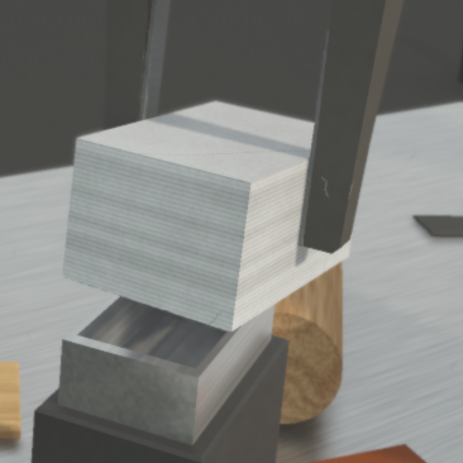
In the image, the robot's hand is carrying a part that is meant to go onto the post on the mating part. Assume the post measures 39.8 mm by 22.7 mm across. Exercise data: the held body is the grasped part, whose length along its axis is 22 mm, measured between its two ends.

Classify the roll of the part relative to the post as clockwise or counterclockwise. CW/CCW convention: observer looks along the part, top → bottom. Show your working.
Across its bottom, its midline runs from [138, 244] to [296, 291]
Matched to the post, that would run from [133, 247] to [300, 288]
So it's rolled about 8° clockwise
Answer: clockwise
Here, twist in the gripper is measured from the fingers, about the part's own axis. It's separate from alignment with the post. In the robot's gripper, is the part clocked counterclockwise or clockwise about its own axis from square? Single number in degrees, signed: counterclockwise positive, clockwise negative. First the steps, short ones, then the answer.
Across its bottom, its midline runs from [138, 244] to [296, 291]
Square in the fingers, that would run from [137, 244] to [296, 291]
So it's rolled about 1° clockwise
Answer: -1
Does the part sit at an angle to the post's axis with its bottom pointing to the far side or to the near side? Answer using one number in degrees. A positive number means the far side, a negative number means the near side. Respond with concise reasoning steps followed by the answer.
If it were straight, the part would be seen about 67° from end-on
It's seen about 71° from end-on
Its top leans 71 - 67 = 4° to the far side, so its bottom points to the near side
Answer: -4
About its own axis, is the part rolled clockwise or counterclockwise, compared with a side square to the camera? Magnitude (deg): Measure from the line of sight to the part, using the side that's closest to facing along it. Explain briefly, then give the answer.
Across its bottom, its midline runs from [138, 244] to [296, 291]
Square to the camera, that would run from [126, 254] to [303, 280]
So it's rolled about 25° clockwise
Answer: clockwise, 25°
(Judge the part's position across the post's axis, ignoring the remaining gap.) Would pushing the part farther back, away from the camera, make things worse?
No
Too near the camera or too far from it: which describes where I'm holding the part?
Too near the camera.
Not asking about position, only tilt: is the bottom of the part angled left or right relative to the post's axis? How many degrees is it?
left, 2°
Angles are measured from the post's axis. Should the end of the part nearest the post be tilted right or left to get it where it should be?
right
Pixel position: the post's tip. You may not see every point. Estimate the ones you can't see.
[176, 308]
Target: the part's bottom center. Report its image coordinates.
[214, 267]
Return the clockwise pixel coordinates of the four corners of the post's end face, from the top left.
[62, 339], [159, 253], [277, 282], [198, 377]
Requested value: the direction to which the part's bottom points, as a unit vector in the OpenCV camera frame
[-0.11, 0.98, 0.17]
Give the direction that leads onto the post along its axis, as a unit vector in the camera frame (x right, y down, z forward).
[-0.07, 0.97, 0.24]
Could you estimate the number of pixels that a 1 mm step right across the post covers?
6.0
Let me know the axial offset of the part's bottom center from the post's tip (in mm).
9.7 mm
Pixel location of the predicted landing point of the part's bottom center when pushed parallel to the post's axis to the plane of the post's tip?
[208, 322]
